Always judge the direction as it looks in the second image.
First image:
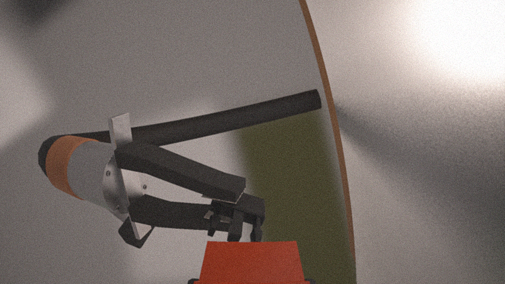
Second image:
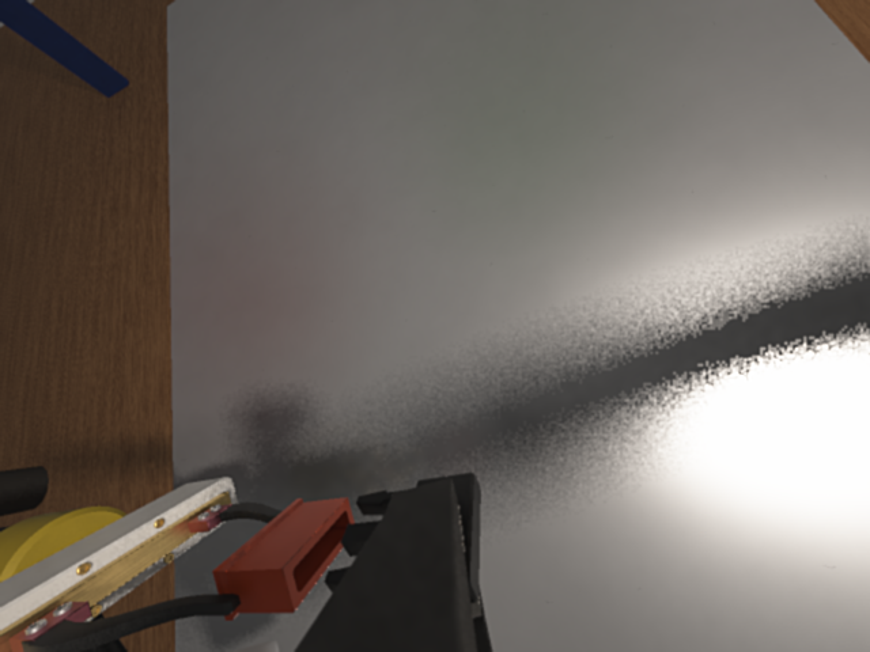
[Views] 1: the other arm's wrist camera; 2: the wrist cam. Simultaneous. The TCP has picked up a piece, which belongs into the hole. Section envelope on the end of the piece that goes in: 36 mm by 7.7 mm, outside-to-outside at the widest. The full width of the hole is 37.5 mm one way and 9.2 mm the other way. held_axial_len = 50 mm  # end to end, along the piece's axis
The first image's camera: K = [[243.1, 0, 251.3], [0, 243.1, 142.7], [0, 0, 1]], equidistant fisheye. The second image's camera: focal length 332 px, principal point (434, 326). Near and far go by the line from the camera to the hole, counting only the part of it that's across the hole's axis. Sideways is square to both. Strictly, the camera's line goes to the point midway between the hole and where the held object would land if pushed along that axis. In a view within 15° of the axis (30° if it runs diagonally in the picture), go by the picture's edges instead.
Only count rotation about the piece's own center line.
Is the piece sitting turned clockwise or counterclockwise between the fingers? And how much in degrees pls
21° counterclockwise
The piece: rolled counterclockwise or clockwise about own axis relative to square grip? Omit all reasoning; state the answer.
Counterclockwise
